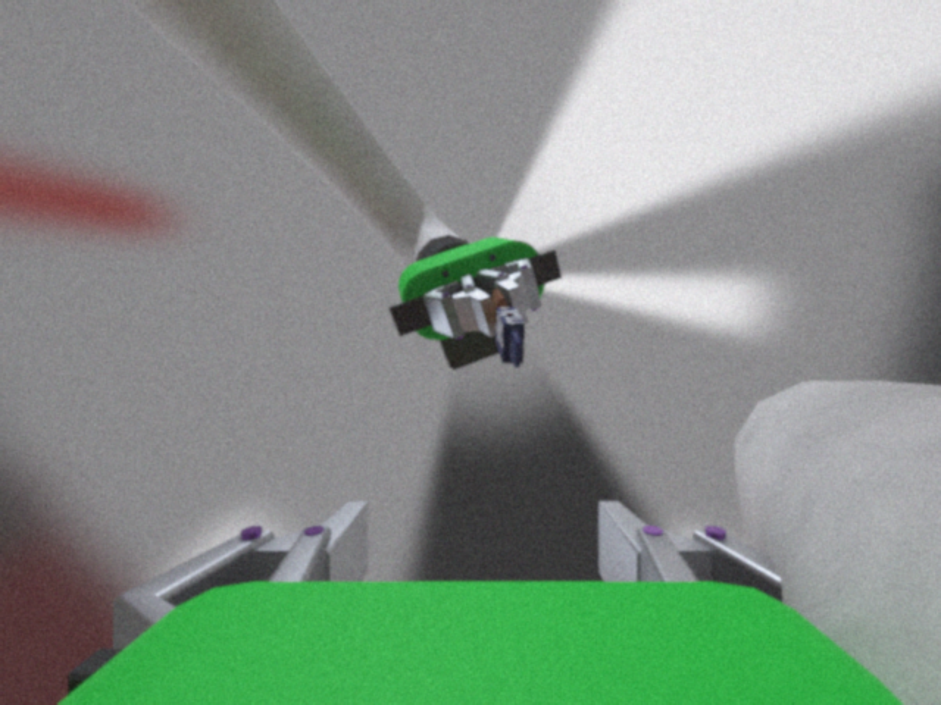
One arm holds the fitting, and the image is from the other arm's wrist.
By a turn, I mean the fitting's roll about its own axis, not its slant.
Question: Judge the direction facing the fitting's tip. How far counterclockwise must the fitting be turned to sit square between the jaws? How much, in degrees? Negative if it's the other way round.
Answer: +17
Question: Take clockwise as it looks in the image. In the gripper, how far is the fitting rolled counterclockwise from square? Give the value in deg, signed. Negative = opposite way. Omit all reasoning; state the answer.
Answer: -17
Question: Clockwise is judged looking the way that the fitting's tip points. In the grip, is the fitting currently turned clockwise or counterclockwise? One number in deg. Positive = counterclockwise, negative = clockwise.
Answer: +17
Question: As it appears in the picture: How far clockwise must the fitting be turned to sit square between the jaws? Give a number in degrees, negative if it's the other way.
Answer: -17
